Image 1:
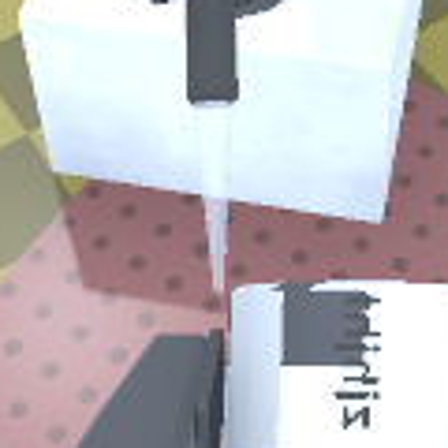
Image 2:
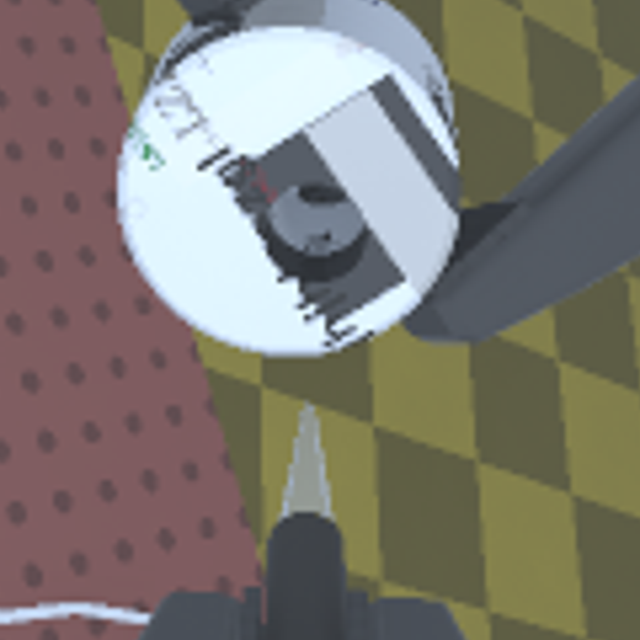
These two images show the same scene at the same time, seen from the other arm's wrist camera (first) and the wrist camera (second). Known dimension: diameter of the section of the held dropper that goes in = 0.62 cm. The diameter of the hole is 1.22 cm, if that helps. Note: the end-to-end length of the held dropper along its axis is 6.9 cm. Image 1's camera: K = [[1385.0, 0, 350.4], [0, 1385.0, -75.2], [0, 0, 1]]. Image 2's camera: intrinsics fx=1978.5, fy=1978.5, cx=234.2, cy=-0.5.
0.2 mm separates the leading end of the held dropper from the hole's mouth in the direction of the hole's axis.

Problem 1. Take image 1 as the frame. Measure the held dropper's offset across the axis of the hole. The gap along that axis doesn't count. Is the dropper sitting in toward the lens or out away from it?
out
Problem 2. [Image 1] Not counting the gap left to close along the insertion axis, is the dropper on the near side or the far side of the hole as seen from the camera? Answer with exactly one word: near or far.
far
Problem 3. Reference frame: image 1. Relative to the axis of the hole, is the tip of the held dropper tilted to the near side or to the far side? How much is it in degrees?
Near side, 1 degree
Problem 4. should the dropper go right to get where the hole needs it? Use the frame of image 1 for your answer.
yes
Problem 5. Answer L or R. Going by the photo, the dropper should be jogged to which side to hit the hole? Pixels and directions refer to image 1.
R
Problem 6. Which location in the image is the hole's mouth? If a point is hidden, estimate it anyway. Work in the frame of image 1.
[332, 290]
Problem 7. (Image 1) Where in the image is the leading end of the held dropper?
[218, 292]
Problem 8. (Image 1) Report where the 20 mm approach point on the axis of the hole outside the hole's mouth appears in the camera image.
[335, 149]
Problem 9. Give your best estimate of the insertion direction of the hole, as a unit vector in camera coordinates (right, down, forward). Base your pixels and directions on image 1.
[-0.02, 0.95, -0.31]
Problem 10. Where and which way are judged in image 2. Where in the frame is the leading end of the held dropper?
[308, 407]
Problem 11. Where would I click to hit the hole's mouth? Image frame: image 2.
[314, 234]
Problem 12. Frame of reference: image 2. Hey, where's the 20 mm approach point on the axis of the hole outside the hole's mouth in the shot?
[307, 296]
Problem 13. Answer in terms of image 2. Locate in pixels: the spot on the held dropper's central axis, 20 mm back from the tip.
[307, 497]
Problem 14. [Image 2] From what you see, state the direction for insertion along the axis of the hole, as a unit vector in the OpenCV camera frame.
[0.08, -0.22, 0.97]
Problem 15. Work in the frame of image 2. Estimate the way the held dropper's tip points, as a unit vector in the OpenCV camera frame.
[0.05, -0.29, 0.96]
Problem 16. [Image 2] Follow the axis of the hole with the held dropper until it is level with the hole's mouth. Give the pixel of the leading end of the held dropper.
[308, 406]
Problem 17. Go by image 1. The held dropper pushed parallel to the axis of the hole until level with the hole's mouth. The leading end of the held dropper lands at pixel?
[218, 294]
